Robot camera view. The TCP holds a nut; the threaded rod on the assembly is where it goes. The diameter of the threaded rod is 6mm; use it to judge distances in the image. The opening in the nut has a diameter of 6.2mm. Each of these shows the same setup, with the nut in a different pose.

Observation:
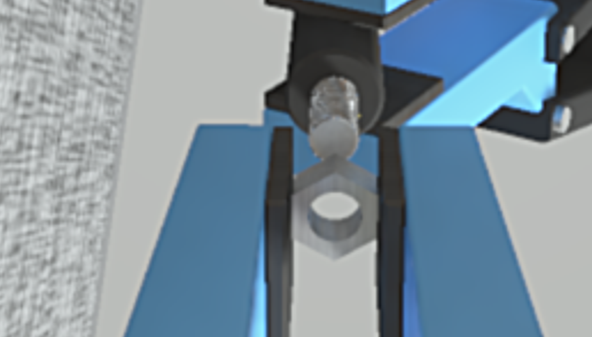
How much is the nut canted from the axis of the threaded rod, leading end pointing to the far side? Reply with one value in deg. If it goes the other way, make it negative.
-1
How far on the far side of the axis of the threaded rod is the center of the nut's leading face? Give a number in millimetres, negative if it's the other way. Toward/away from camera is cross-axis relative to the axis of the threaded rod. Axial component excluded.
7
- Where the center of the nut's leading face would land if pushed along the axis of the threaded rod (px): (335,194)
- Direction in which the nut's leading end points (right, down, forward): [-0.01, -0.22, 0.97]

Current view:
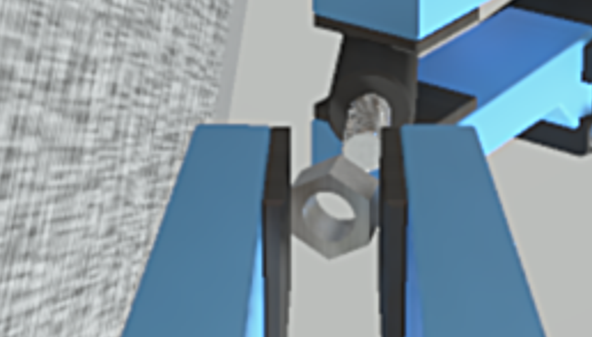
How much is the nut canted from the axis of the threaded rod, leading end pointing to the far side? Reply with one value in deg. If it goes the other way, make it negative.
-3
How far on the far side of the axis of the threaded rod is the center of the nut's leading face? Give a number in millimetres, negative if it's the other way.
-4
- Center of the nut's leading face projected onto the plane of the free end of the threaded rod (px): (353,125)
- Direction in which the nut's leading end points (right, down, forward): [0.26, -0.23, 0.94]

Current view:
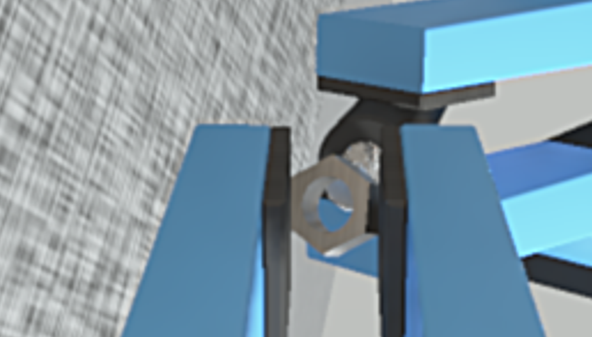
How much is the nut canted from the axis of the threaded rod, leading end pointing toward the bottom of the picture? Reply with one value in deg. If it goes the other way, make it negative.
17
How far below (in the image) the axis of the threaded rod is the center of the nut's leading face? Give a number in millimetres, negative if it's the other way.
1
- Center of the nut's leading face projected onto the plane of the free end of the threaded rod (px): (348,198)
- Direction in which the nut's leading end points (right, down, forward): [0.33, 0.32, 0.89]

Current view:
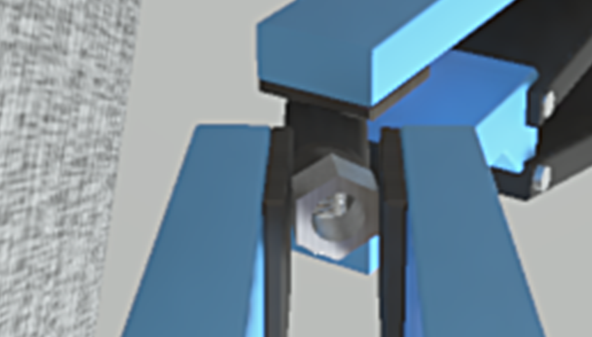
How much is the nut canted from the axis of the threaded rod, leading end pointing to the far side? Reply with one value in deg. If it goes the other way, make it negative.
-3
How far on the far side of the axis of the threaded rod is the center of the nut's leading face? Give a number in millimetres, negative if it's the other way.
-10
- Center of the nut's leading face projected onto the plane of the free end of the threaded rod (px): (330,158)
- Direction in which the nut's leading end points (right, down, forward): [-0.19, -0.27, 0.94]

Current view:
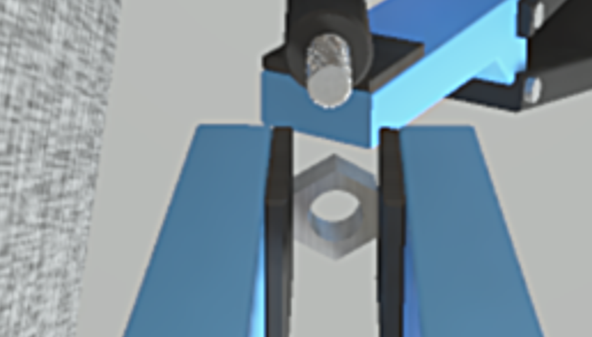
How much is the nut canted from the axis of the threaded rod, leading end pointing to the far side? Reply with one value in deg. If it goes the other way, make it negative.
1
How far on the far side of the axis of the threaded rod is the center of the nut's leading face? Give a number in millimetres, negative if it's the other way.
6
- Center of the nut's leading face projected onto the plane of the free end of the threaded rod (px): (331,131)
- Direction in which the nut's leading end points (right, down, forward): [-0.07, -0.17, 0.98]

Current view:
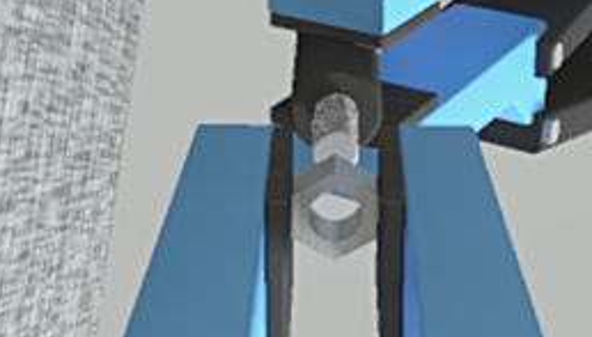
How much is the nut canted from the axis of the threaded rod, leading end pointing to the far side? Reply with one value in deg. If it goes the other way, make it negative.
0
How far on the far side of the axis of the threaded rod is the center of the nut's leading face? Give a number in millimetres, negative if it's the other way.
0
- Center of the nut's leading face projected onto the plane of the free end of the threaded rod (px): (335,153)
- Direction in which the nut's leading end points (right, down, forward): [-0.01, -0.21, 0.98]

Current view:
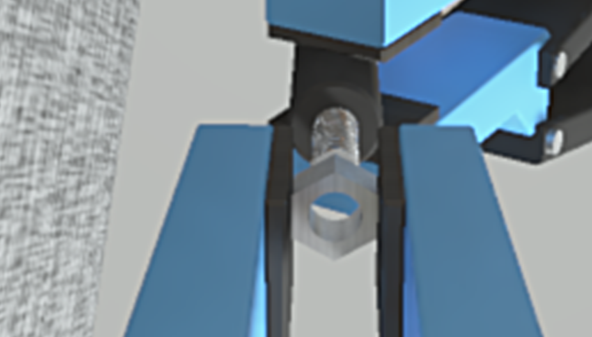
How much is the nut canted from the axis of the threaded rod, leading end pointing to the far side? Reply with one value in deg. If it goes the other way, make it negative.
0
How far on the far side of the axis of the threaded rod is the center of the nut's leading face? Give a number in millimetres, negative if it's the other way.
0
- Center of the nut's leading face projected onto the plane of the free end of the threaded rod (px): (335,170)
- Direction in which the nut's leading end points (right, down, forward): [-0.01, -0.21, 0.98]

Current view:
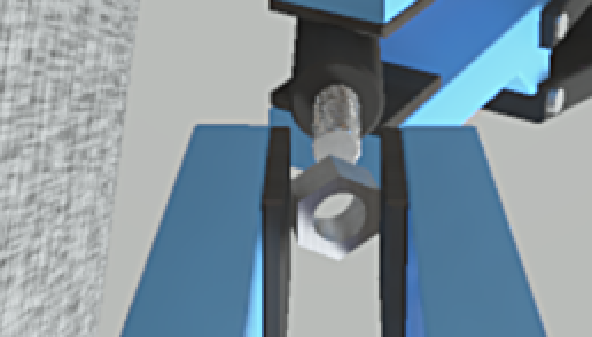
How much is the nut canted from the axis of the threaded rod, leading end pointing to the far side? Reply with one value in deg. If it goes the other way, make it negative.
0
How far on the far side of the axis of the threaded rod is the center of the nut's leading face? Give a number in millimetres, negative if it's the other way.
1
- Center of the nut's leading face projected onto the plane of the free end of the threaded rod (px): (329,158)
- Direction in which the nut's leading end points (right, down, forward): [-0.26, -0.27, 0.93]
